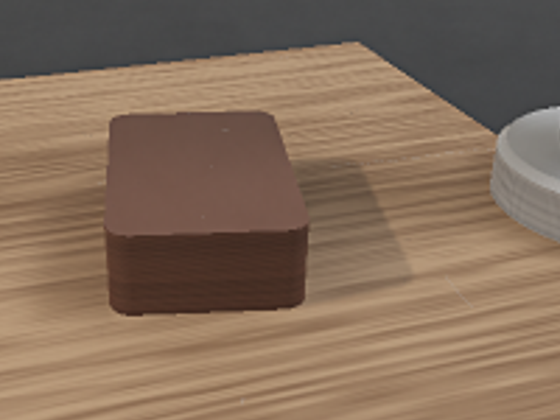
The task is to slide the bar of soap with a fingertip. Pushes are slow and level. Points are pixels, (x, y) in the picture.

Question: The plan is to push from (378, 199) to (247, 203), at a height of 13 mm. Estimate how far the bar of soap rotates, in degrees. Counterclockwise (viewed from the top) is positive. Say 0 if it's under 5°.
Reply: 0
